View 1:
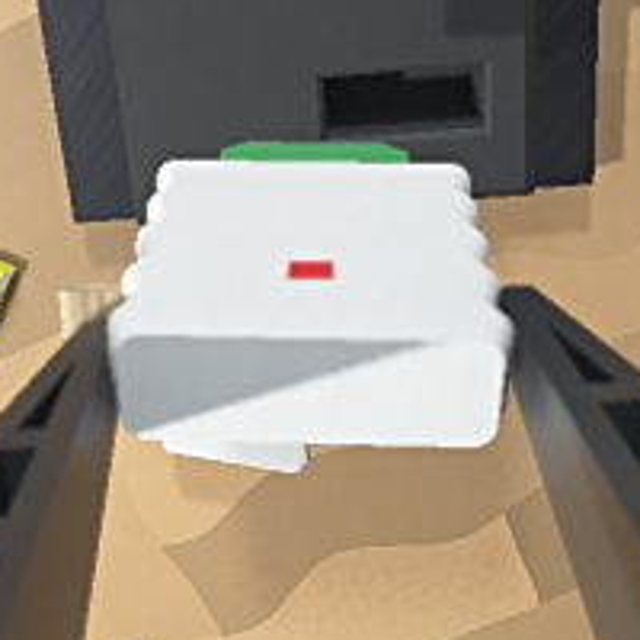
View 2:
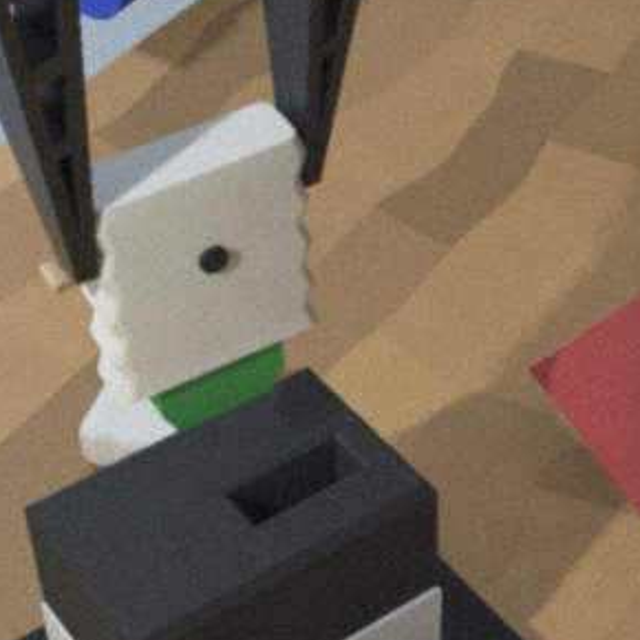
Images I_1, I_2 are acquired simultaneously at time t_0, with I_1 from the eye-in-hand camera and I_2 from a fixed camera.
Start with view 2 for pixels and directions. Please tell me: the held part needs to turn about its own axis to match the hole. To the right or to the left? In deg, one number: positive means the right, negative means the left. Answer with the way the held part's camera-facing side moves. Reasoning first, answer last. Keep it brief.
Across its tip, its midline runs from (171, 420) to (260, 380)
Matched to the hole, that would run from (173, 422) to (258, 378)
So it's rolled about 5° to the left
Answer: 5

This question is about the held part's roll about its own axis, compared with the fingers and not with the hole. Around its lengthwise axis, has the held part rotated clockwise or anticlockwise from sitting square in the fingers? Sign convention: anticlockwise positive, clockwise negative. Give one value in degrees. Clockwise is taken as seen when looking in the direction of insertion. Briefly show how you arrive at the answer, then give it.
Across its tip, its midline runs from (171, 420) to (260, 380)
Square in the fingers, that would run from (173, 422) to (258, 378)
So it's rolled about 5° clockwise
Answer: -5

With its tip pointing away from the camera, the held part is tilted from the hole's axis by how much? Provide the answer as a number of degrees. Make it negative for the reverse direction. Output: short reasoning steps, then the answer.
If it were straight, the held part would be seen about 46° from end-on
It's seen about 44° from end-on
Its rear end leans 46 - 44 = 2° nearer to the camera, so its tip points further from the camera
Answer: 2

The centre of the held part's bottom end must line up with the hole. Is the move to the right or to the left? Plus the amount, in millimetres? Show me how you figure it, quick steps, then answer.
Tip at (216, 400), hole at (296, 477)
Gap along the axis ≈ 26.6 mm
Pushed straight in, it lands at (227, 507)
Its miss has a component of 70.8 px to the left
Scale that way ≈ 5.6 px/mm
Offset = 70.8 / 5.6 = 12.6 mm
Answer: Right, 12.6 mm

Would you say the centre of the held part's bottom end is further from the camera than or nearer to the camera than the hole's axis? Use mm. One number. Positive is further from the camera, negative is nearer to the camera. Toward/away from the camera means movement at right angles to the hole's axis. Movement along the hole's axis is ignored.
-5.8

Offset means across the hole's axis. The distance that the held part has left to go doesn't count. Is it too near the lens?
Yes

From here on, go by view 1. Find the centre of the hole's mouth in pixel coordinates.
(404, 104)

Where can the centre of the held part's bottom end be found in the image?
(314, 165)

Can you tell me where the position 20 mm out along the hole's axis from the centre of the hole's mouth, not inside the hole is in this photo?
(418, 149)

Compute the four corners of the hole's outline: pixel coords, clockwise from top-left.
(322, 79), (485, 65), (485, 129), (326, 141)

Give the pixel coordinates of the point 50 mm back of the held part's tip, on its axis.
(308, 377)

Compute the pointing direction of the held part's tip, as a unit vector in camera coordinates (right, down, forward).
[0.04, -0.43, 0.90]

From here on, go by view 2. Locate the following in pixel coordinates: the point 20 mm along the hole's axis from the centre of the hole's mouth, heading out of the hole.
(290, 397)

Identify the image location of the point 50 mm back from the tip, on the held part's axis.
(186, 167)

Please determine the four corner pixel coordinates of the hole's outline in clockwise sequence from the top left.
(226, 491), (334, 434), (364, 464), (255, 523)

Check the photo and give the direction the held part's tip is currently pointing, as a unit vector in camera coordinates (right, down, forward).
[0.03, 0.73, 0.68]

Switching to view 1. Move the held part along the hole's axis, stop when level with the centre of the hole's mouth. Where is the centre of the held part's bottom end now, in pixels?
(310, 103)

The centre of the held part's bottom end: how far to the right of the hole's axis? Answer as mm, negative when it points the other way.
-13.6
